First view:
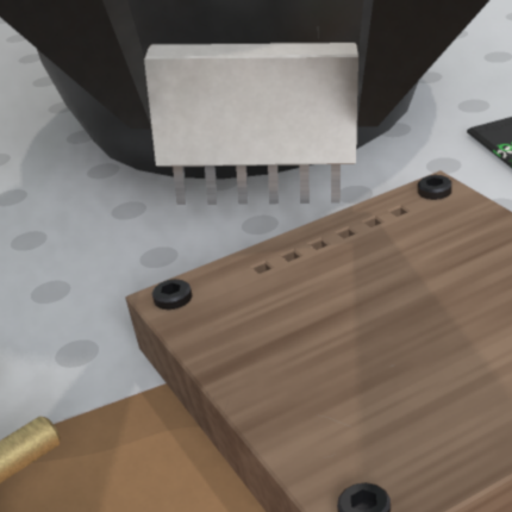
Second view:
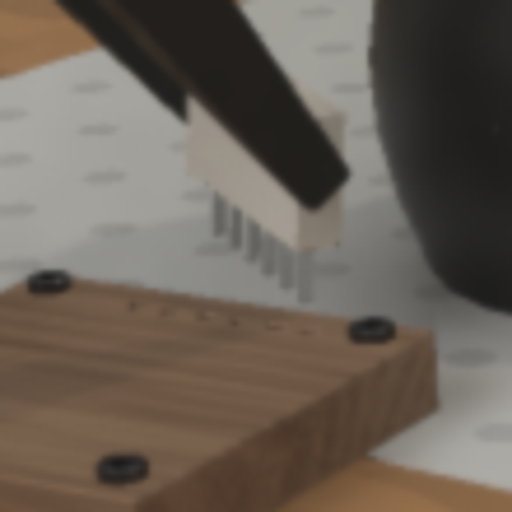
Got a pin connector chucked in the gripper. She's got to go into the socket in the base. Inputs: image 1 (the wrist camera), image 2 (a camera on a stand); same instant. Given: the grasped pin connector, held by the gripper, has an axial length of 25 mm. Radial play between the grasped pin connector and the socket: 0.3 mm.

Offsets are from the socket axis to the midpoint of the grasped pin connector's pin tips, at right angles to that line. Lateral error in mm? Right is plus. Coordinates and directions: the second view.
5 mm
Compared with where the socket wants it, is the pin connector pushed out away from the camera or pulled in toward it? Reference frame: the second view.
Pushed out
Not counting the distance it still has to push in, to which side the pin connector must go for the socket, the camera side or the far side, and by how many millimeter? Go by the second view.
To the camera side, 15 mm.
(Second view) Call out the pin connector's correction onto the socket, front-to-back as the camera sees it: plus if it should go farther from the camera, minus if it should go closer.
-15 mm
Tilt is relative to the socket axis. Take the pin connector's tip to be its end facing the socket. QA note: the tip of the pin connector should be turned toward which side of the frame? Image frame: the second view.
Right
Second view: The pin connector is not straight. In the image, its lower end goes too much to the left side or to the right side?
left
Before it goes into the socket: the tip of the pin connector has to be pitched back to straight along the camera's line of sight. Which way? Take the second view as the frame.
Toward the lens
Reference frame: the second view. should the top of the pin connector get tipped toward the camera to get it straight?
no
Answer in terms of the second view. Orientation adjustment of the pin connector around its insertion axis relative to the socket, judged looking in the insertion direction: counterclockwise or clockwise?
counterclockwise
